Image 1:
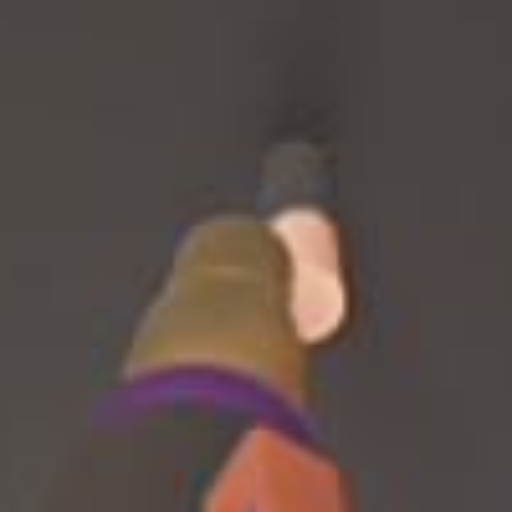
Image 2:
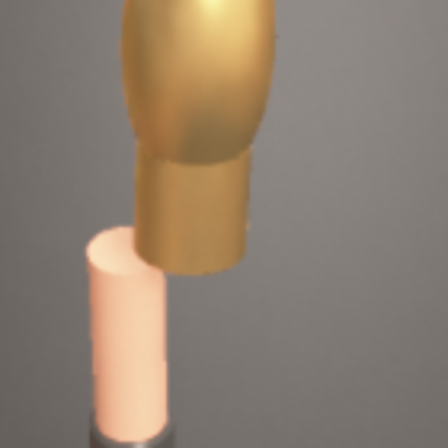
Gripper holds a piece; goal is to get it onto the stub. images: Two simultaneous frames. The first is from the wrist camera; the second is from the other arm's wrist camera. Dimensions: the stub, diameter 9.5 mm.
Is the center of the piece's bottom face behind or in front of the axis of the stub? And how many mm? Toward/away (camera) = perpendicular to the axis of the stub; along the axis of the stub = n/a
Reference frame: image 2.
in front, 4.7 mm
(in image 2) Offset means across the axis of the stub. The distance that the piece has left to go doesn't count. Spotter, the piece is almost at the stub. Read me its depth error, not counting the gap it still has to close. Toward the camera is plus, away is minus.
+4.7 mm
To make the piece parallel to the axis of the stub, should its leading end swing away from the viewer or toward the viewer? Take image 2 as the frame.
away
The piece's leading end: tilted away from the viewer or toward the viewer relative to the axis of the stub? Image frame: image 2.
toward
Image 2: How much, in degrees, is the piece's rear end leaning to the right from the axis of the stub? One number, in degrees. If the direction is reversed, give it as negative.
3
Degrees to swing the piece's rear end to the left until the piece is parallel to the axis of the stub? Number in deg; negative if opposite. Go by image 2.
3
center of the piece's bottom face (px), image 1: (235, 270)
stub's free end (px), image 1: (303, 302)
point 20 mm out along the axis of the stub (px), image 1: (305, 352)
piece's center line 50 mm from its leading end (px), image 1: (194, 494)
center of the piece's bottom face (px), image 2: (189, 248)
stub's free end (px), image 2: (125, 250)
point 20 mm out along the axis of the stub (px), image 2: (121, 120)
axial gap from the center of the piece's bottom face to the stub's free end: 3.8 mm
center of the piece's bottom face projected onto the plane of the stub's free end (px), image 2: (189, 273)
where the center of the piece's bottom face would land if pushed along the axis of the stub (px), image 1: (236, 262)
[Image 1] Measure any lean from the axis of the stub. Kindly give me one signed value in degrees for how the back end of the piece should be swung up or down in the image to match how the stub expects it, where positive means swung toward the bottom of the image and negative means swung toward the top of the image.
-9°
